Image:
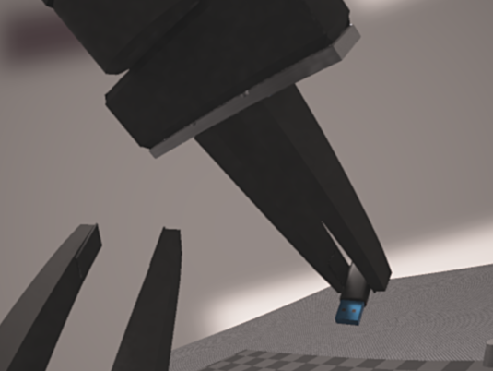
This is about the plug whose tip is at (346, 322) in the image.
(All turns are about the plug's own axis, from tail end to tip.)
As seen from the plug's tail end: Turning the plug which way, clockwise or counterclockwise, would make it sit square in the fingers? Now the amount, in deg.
18 degrees clockwise
